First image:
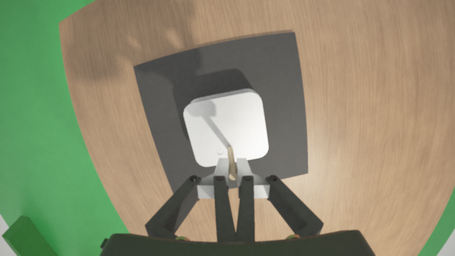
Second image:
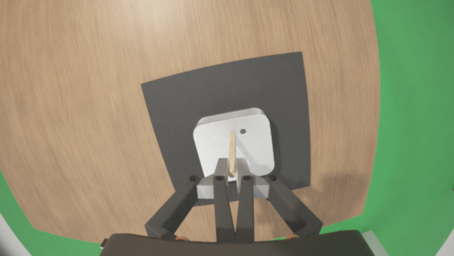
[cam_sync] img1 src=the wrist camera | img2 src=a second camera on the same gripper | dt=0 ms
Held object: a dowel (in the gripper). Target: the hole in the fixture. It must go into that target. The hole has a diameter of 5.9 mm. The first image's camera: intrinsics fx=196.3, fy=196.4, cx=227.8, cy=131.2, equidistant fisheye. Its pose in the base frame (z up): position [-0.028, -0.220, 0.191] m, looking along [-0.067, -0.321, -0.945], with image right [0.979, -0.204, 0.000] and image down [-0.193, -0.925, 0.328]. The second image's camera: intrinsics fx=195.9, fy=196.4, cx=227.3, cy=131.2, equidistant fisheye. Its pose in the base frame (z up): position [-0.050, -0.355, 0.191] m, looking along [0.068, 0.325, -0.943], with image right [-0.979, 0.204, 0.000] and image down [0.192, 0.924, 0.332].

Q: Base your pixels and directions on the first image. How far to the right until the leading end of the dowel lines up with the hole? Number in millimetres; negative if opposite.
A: -9.4

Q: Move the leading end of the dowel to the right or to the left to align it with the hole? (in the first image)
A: left

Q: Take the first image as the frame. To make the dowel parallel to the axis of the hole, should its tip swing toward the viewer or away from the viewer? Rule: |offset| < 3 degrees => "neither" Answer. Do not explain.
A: toward

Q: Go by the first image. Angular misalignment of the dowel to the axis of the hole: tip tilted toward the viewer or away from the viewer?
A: away

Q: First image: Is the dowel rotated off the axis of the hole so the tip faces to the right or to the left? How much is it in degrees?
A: 1.4 degrees left

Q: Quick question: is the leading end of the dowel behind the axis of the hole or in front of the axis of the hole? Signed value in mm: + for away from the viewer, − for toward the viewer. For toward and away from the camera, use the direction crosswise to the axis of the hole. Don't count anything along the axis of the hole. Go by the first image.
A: -3.7
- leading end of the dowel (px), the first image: (230, 149)
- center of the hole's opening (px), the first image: (219, 151)
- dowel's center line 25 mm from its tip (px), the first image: (231, 159)
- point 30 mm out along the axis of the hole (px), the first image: (218, 167)
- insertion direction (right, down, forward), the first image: [0.00, -0.33, 0.94]
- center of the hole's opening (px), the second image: (243, 131)
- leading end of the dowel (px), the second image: (232, 136)
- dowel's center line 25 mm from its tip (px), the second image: (232, 150)
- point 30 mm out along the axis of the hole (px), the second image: (246, 144)
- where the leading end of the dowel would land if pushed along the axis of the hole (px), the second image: (232, 135)
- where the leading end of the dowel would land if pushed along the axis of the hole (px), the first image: (230, 148)

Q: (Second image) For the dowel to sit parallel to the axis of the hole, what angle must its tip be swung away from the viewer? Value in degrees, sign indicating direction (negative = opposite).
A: +5.6

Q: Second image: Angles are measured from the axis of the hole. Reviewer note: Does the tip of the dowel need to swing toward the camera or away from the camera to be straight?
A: The tip needs to swing 5.6° away from the camera.
